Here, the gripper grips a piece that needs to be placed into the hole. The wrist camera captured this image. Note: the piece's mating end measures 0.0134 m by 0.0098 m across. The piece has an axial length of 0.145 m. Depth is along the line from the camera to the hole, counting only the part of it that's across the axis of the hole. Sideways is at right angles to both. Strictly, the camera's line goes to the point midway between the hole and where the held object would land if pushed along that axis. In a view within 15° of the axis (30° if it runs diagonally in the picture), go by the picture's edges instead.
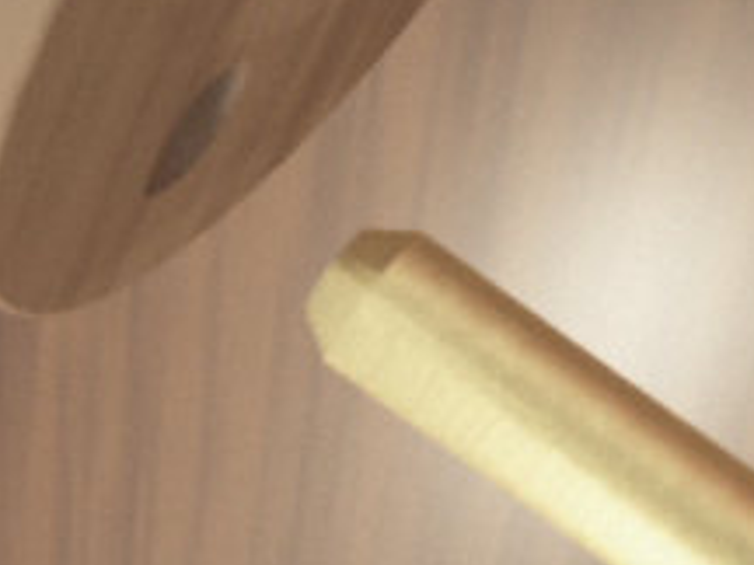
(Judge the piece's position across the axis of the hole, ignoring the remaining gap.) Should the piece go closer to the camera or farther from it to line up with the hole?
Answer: Farther
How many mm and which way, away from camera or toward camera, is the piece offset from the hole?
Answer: 4.5 mm toward the camera.
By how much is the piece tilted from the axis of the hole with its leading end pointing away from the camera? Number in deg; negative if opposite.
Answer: -1
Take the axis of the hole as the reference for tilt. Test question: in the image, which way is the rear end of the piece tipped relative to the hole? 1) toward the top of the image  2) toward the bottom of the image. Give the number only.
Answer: 2
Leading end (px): (334, 267)
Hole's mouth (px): (198, 128)
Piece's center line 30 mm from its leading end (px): (631, 480)
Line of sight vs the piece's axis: 84 degrees
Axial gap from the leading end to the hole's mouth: 17.2 mm
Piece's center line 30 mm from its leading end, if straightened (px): (639, 468)
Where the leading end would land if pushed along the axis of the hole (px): (160, 152)
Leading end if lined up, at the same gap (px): (364, 238)
